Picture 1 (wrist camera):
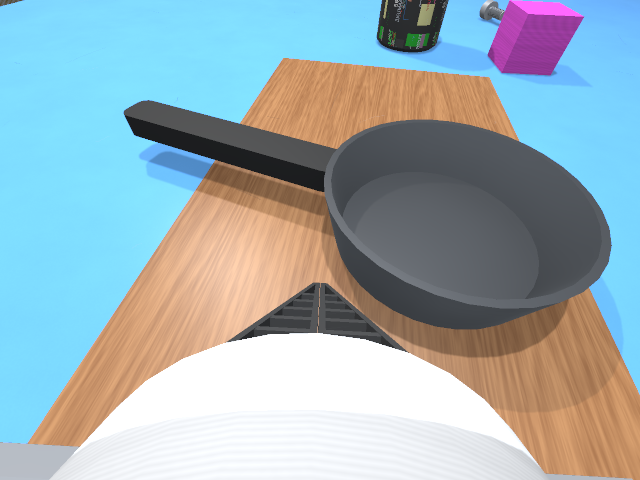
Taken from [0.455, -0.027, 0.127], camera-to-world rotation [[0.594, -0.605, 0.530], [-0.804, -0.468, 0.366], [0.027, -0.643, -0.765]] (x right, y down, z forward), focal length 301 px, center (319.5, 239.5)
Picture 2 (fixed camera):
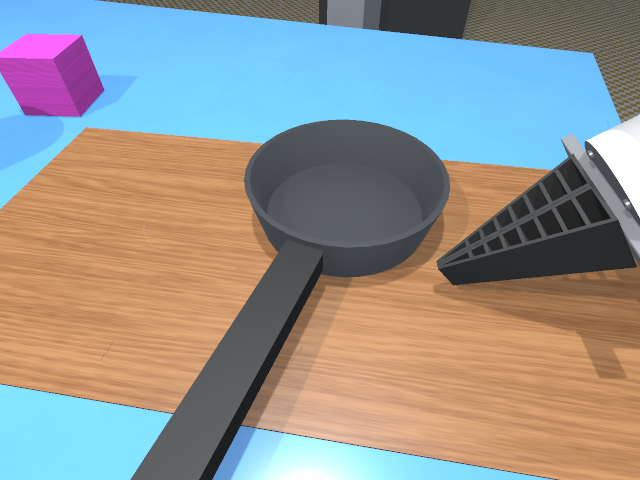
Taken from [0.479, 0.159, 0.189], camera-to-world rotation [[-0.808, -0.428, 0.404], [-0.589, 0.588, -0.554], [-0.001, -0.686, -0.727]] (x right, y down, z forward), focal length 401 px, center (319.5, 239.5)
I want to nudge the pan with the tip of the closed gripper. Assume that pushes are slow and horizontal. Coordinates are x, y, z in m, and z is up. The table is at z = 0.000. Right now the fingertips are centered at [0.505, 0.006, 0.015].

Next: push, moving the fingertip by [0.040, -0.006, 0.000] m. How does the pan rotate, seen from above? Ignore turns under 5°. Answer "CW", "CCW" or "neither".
neither

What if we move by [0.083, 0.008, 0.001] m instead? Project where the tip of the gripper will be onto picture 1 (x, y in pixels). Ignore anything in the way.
[395, 188]
